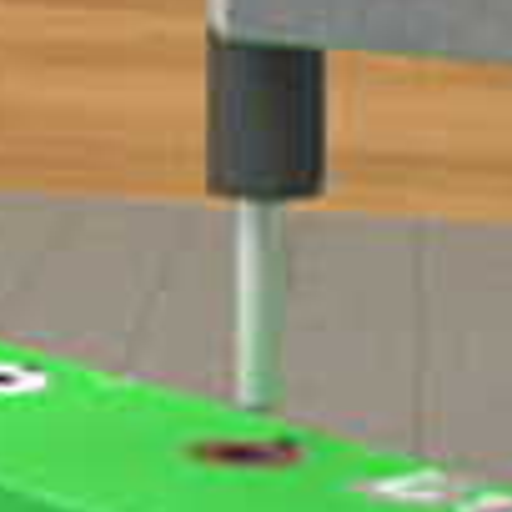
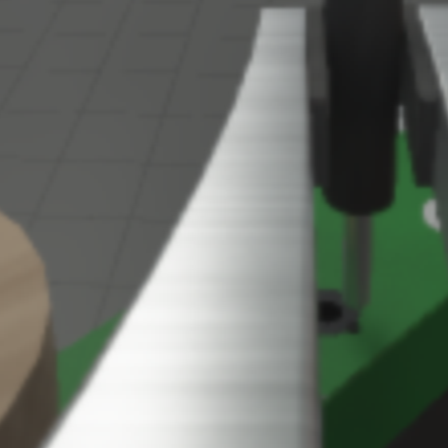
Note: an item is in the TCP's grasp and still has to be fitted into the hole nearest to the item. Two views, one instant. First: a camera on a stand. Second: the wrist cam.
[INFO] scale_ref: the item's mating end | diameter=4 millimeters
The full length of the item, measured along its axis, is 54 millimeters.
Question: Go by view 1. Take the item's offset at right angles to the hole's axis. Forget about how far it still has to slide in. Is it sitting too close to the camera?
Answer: No
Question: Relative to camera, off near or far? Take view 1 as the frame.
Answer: Far
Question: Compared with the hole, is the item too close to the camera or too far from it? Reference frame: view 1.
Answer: Too far
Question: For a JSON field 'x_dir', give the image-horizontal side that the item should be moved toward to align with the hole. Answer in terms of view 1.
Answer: left
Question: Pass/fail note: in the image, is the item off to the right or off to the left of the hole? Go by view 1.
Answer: Off to the right
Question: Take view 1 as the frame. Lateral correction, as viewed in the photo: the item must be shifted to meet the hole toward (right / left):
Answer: Left
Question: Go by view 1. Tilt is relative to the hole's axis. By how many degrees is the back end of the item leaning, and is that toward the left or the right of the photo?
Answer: 3°, toward the left.
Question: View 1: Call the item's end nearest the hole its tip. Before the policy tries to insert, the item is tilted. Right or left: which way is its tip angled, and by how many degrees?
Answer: Right, 3 degrees
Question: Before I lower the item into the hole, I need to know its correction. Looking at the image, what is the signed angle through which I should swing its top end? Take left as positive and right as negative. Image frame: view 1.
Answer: -3°
